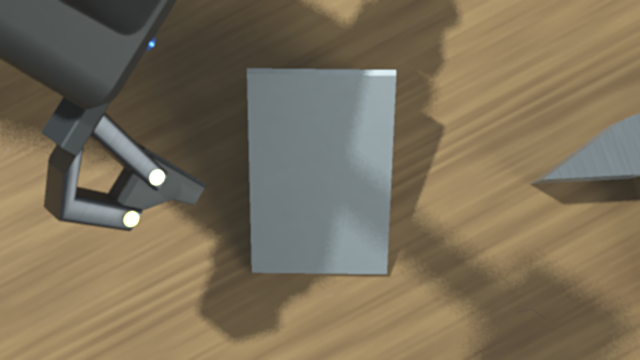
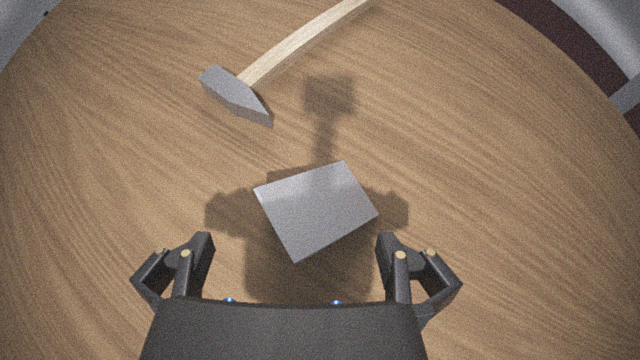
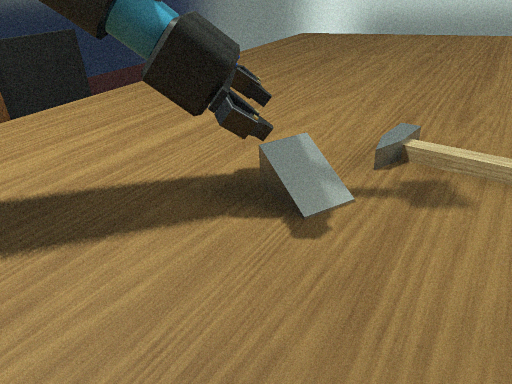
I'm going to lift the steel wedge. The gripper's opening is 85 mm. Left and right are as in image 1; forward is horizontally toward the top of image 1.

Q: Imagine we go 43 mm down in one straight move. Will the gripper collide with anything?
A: No
